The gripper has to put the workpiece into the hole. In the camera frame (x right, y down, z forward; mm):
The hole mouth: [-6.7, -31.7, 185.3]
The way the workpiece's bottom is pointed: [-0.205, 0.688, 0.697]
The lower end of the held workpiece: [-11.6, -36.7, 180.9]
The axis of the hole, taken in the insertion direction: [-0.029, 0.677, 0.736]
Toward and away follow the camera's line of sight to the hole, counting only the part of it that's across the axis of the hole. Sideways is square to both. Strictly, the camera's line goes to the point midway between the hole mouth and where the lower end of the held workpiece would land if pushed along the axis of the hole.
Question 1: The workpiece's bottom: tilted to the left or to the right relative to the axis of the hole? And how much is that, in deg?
10° left

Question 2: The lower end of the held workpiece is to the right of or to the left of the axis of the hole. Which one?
Left

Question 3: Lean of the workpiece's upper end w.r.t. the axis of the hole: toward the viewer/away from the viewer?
Away

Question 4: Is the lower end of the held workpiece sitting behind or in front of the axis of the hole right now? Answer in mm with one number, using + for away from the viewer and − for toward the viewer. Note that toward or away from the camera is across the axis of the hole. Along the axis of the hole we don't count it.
0.9
